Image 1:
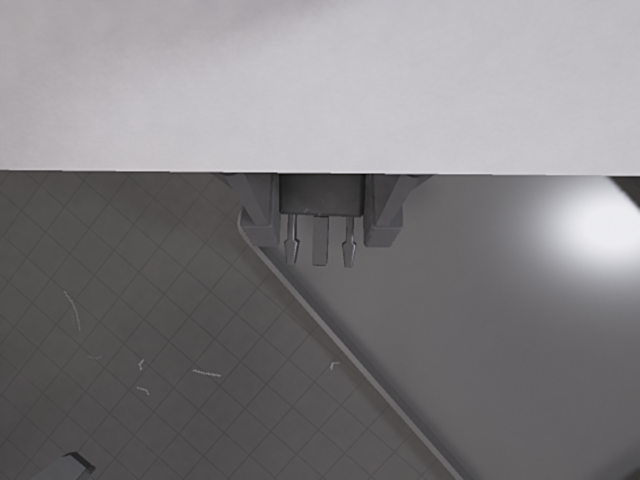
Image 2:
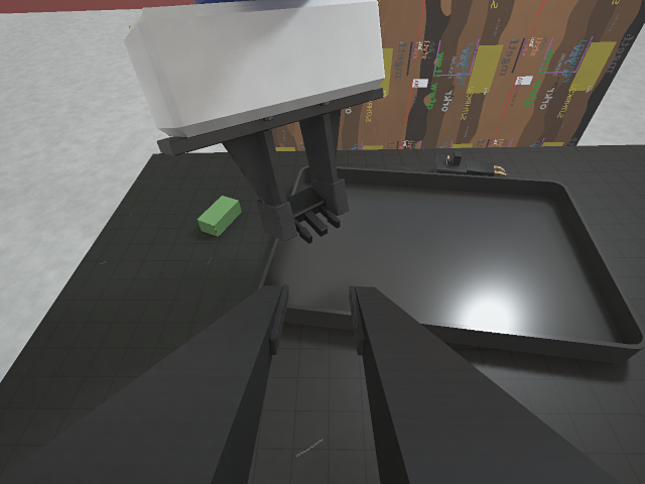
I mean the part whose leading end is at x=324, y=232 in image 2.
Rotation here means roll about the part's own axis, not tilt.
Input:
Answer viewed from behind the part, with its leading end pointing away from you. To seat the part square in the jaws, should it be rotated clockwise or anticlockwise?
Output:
anticlockwise
